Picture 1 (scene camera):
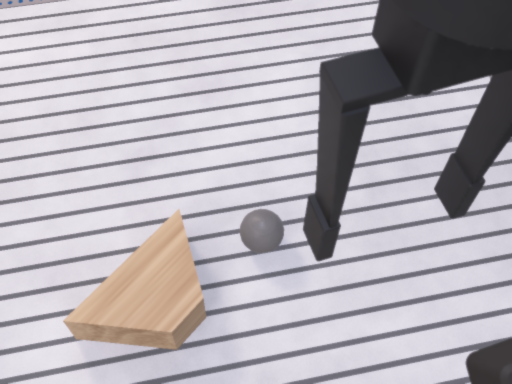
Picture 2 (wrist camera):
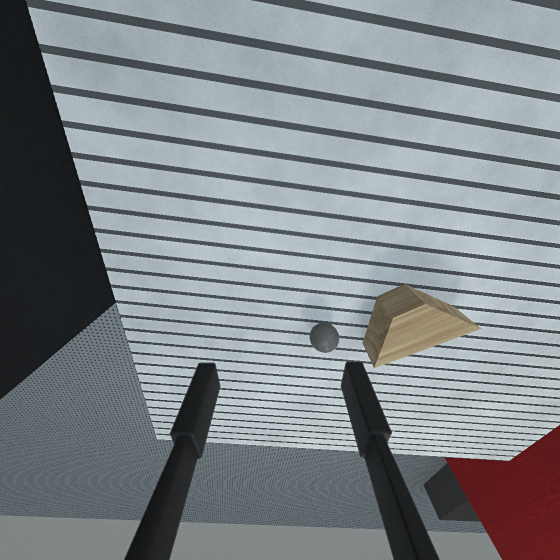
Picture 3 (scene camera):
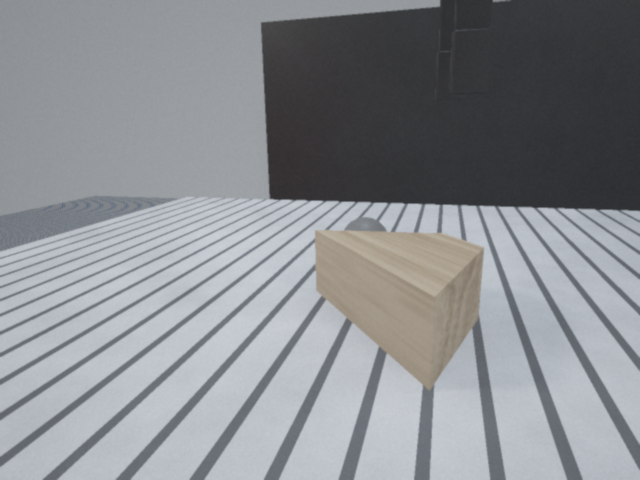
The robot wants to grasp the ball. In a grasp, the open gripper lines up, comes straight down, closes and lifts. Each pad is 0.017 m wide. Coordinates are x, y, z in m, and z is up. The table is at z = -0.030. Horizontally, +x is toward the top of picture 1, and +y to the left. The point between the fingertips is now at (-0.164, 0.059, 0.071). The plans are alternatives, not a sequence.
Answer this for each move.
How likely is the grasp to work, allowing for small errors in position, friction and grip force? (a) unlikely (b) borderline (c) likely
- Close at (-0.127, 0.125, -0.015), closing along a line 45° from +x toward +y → c
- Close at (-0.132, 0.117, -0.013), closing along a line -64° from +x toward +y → c
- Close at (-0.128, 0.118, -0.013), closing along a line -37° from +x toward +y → b
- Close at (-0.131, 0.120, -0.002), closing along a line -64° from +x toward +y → a
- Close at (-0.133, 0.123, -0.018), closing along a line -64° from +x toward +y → c
